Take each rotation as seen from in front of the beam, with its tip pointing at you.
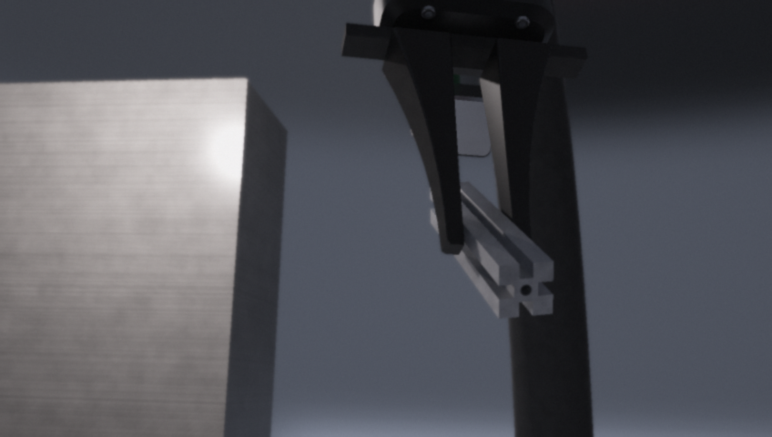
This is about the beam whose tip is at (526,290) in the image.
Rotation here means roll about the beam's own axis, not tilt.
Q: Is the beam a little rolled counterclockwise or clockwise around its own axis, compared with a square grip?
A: Counterclockwise
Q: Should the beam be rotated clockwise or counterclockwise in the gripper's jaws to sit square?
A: Clockwise
